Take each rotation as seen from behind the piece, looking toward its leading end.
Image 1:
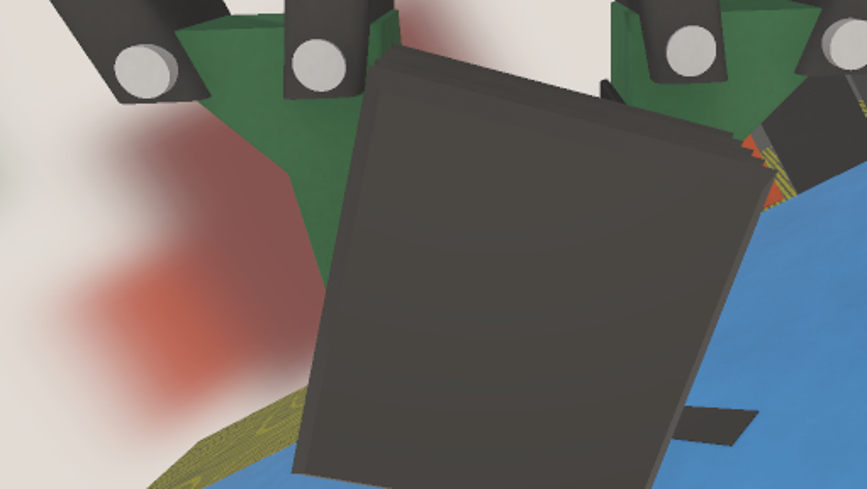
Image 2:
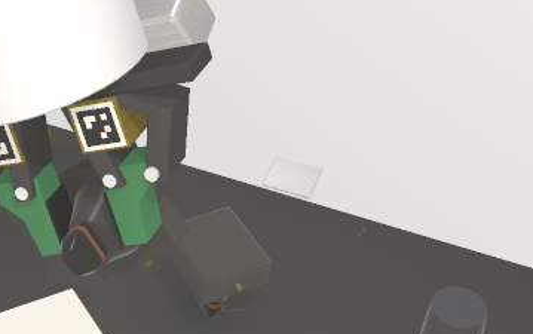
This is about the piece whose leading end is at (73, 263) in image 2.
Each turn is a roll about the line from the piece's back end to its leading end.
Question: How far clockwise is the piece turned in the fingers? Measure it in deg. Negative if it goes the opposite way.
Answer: 17
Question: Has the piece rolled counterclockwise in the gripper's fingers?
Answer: No
